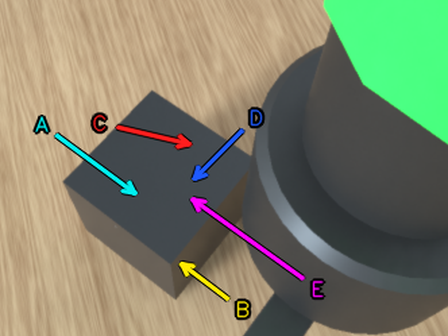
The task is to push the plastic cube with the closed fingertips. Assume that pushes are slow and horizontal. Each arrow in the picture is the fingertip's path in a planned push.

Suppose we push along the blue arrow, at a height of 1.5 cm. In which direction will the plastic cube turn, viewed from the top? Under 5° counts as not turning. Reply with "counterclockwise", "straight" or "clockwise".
straight
